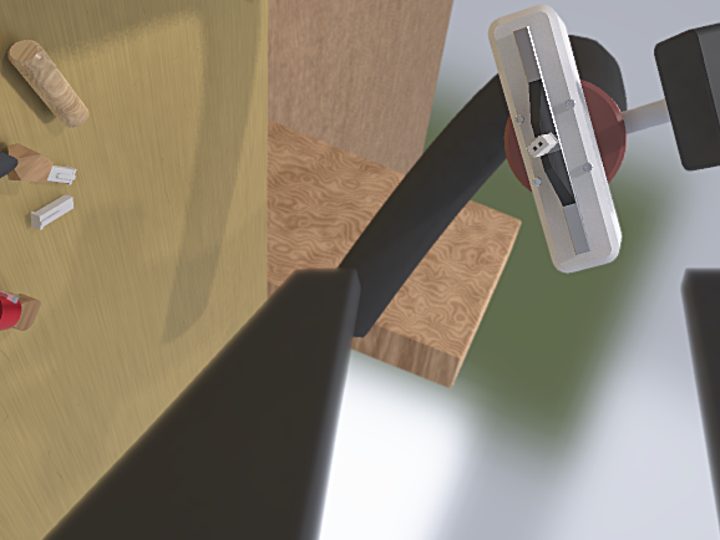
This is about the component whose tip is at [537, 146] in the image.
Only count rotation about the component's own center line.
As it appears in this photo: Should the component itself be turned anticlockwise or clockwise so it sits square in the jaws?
Clockwise
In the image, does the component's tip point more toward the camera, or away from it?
Toward
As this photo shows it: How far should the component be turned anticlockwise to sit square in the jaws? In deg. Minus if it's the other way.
-25
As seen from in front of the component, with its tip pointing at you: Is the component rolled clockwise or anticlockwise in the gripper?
Anticlockwise
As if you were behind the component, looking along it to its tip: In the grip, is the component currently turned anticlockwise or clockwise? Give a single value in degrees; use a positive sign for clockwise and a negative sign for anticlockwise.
25
